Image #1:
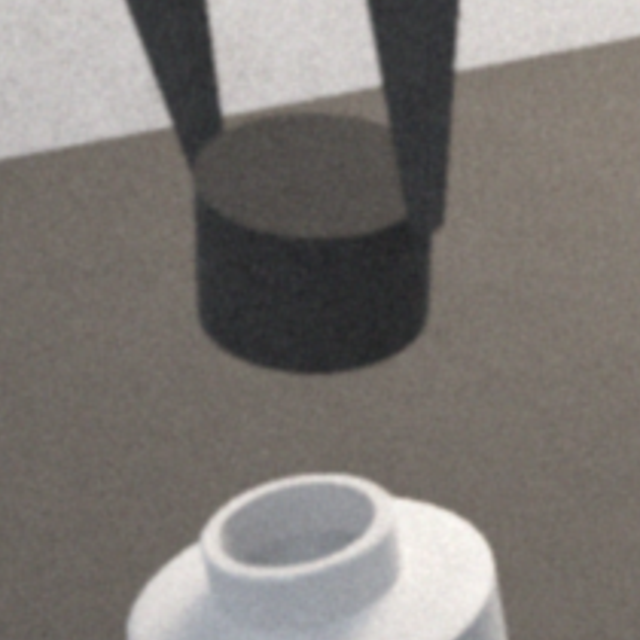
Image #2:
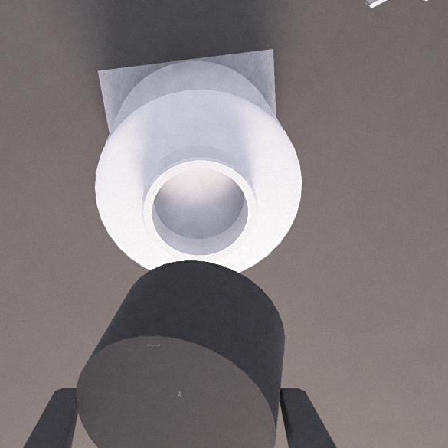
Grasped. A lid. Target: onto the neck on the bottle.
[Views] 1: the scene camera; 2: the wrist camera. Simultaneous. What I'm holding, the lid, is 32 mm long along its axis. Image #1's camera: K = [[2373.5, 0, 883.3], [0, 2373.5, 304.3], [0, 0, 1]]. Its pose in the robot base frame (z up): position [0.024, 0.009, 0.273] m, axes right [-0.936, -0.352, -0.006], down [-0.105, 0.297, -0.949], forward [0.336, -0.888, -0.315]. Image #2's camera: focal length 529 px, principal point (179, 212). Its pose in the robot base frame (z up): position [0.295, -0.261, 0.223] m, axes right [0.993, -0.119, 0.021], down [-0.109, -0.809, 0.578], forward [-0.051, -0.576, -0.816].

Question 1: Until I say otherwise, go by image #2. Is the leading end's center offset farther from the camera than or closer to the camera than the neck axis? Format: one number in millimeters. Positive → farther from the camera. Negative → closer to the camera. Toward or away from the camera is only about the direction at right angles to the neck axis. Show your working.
Image #2: leading end at (200, 332), neck at (199, 213)
Image #1: leading end at (314, 307), neck at (296, 523)
Let g be the gap along the axis, d the offset away from image #2's camera, and s the offset to the right in image #2
s ≈ -2.1 mm
In image #2 it looks 32.3 mm out along the axis: 0.43 g + 0.9 d + 0.01 s = 32.3
In image #1 it looks 41.2 mm out along the axis: 0.86 g + 0.38 d + 0.34 s = 41.2
Solving: g = 41.7 mm, d = 16.0 mm
Final answer: +16.0

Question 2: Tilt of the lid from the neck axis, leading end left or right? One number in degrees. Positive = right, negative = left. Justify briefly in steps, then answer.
Leading end at (200, 332)
30 mm back along its center line: (173, 414)
If it were straight, that would be at (205, 417)
The difference has a component of 31.7 px left
At about 4.5 px/mm, that's 31.7 / 4.5 = 7.0 mm
Its tail end leans asin(7.0 / 30) = 13° that way, so its leading end points right
Final answer: +13

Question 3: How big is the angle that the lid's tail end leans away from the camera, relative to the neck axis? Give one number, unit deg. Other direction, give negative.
-1

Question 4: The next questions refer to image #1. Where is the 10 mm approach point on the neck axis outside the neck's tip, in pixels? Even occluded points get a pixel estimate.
(287, 482)

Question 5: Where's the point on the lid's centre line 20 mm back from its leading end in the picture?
(314, 224)

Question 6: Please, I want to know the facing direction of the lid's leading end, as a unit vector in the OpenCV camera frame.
[-0.14, 0.82, 0.56]

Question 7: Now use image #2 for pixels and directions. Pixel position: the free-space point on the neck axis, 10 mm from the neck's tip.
(201, 227)

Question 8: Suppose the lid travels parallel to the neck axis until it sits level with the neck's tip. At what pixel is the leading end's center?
(196, 255)

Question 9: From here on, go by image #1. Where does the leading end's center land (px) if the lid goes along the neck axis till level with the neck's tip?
(350, 484)

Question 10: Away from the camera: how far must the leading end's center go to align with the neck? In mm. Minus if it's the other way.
-10.7

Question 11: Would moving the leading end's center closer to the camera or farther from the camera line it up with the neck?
Closer
